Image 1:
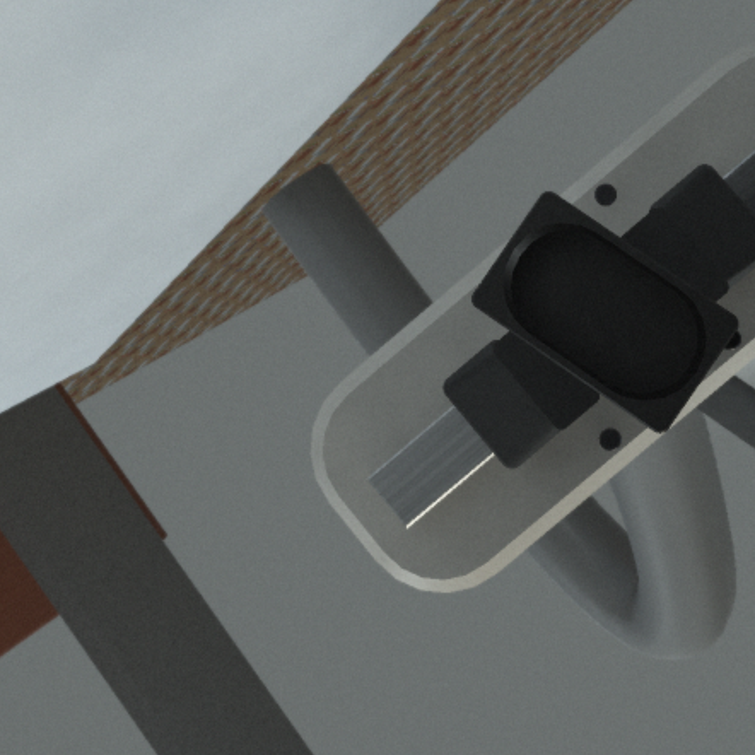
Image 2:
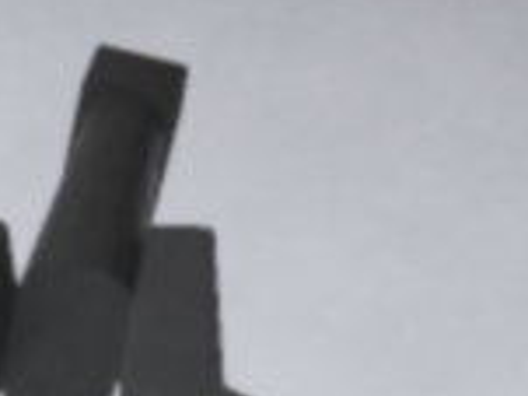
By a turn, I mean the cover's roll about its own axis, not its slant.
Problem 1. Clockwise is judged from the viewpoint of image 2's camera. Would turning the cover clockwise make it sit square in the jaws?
No
